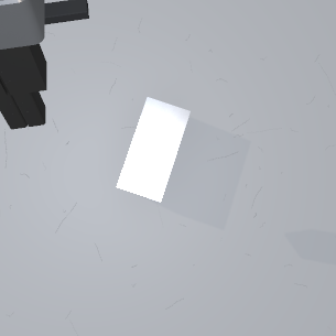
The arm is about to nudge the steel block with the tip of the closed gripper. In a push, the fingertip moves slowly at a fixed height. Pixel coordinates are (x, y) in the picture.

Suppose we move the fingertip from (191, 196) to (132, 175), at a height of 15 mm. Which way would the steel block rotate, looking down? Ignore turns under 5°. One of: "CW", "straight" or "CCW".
CW
